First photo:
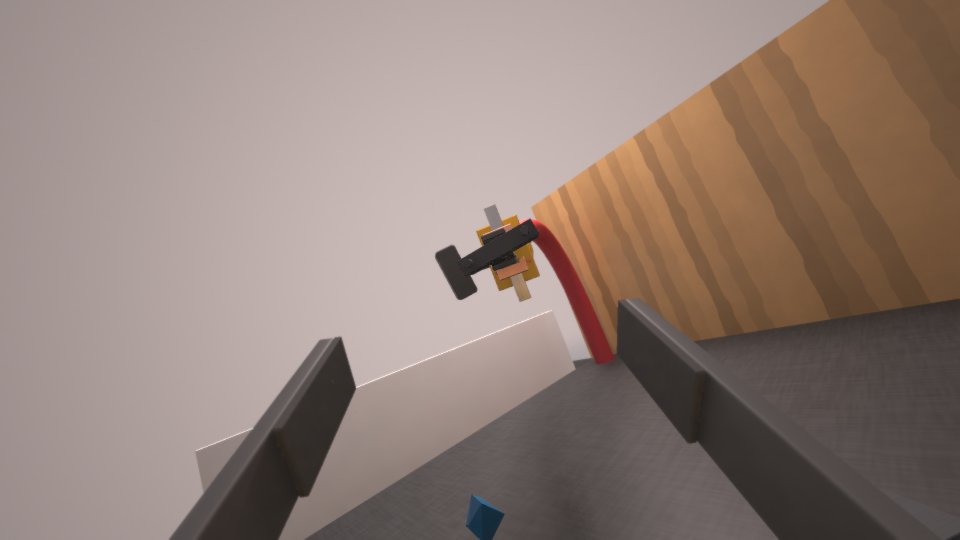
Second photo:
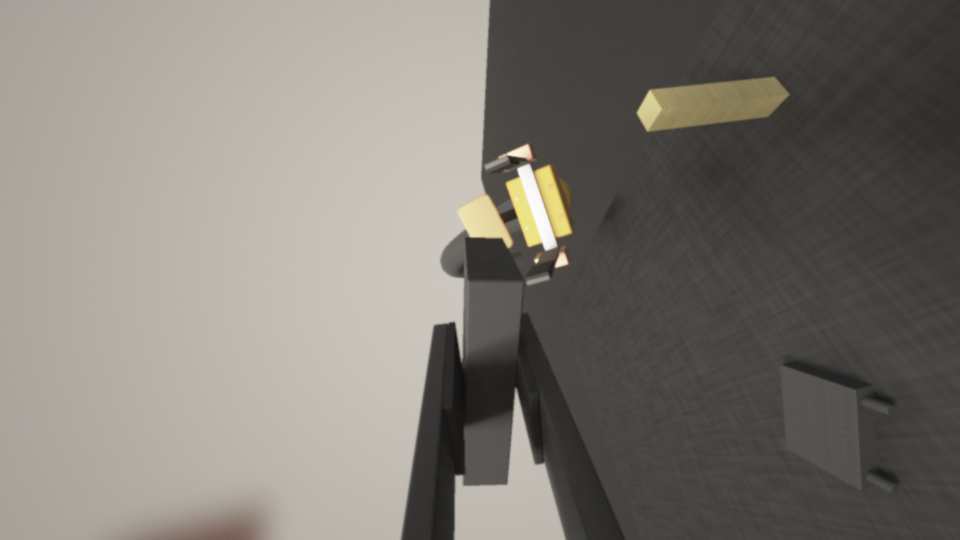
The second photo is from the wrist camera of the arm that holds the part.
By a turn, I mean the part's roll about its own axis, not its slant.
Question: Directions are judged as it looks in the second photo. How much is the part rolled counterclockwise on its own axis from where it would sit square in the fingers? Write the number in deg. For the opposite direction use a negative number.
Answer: -9
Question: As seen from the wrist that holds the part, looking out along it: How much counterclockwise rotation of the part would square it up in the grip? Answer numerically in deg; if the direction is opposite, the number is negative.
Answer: 9
